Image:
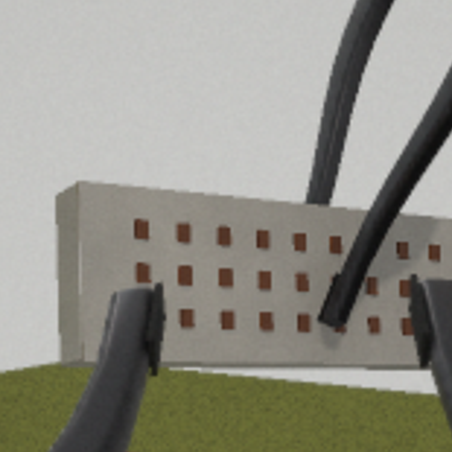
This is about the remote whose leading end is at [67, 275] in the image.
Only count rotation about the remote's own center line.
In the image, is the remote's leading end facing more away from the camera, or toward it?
Toward

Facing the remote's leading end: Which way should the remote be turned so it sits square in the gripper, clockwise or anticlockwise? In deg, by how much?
Clockwise, 17°

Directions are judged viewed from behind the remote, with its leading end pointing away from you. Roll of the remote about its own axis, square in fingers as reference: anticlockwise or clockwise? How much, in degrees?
Clockwise, 17°

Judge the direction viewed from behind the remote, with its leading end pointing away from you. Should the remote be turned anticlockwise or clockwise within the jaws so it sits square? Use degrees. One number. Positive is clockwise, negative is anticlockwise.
-17
